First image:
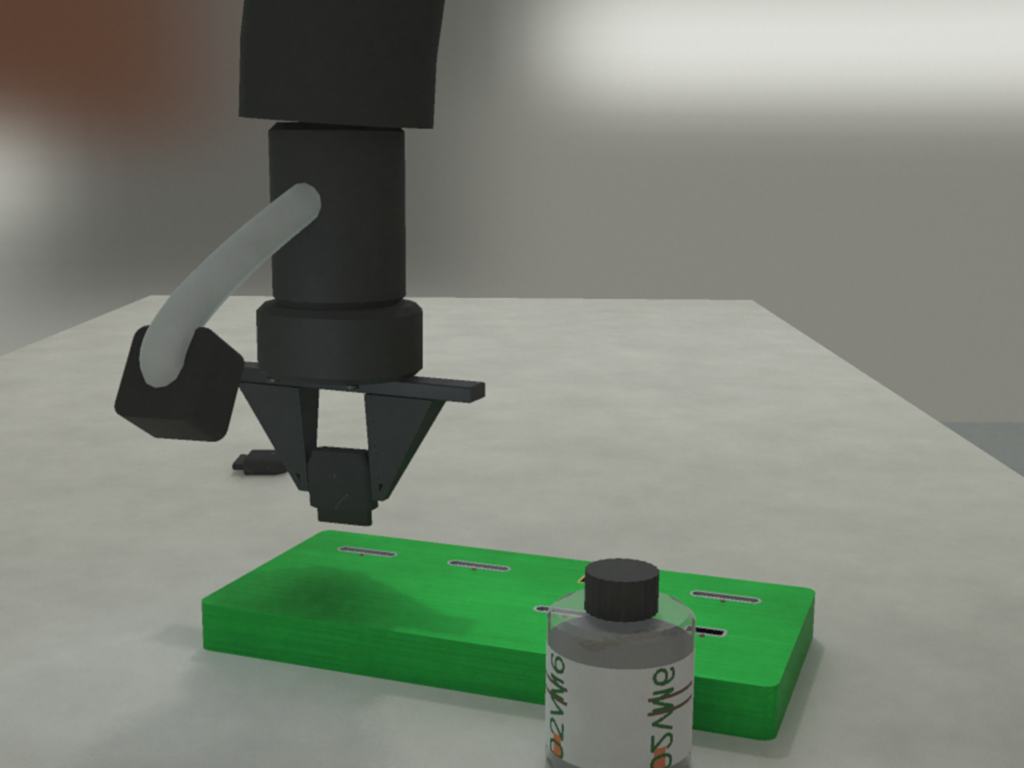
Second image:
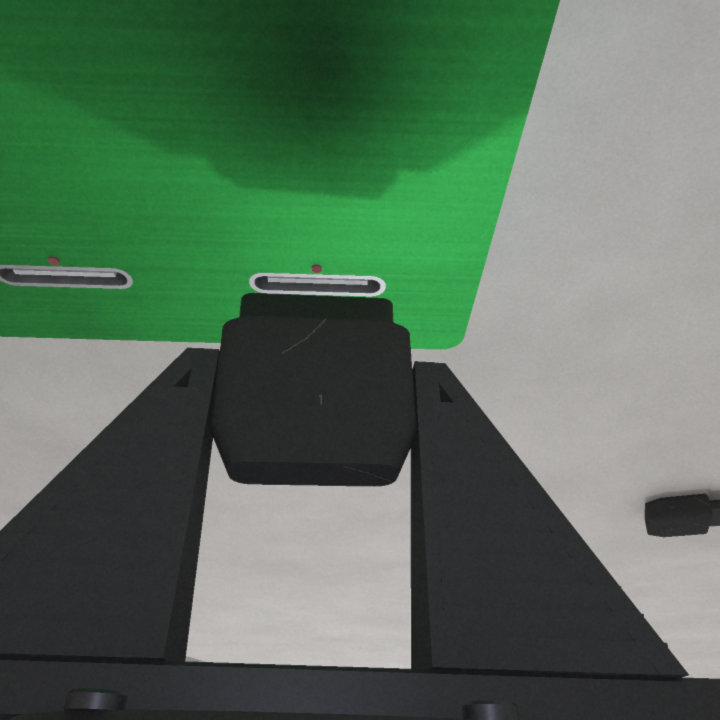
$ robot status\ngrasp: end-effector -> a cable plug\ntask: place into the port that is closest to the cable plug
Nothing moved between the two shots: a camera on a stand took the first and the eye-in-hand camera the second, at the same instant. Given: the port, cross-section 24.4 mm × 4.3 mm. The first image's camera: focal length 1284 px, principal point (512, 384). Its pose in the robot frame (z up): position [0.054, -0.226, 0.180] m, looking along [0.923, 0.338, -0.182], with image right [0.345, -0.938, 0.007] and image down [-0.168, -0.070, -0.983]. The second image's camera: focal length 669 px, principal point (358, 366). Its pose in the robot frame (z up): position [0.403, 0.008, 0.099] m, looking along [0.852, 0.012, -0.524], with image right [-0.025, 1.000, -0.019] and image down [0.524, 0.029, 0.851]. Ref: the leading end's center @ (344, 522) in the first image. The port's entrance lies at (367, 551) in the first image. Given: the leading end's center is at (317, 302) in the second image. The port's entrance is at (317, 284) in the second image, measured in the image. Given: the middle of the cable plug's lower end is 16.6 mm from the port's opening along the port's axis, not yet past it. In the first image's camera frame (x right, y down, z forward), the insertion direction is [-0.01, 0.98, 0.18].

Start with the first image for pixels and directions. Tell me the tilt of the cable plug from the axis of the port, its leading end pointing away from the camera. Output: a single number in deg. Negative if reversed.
0.0
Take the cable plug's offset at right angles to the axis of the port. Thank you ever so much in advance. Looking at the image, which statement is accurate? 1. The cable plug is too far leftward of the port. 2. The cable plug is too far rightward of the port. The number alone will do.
1
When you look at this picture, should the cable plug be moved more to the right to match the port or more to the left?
right
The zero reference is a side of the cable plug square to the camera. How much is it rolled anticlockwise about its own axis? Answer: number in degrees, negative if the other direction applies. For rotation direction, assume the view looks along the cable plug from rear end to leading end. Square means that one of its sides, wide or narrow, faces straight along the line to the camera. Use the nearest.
-31.8
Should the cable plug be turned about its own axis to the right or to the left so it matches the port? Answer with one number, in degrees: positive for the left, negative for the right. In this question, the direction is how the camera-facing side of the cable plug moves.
-3.4
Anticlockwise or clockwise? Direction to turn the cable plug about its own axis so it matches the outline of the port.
anticlockwise
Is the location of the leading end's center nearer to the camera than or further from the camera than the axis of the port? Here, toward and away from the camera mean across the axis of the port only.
nearer
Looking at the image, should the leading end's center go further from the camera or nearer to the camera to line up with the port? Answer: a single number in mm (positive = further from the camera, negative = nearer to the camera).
14.0
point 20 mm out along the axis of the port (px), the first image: (366, 504)
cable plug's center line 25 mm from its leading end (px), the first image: (341, 461)
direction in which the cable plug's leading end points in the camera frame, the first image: [0.03, 0.98, 0.19]
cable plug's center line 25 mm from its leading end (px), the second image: (314, 444)
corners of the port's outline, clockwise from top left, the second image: (254, 275), (380, 279), (379, 293), (256, 289)
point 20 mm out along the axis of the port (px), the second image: (311, 373)
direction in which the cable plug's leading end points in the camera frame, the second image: [-0.02, -0.84, 0.54]
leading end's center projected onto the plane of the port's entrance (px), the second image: (322, 225)
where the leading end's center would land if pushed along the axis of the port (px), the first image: (345, 563)
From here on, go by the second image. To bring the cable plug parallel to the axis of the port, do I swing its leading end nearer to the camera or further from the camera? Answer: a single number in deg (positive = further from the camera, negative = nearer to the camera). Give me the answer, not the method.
-1.2
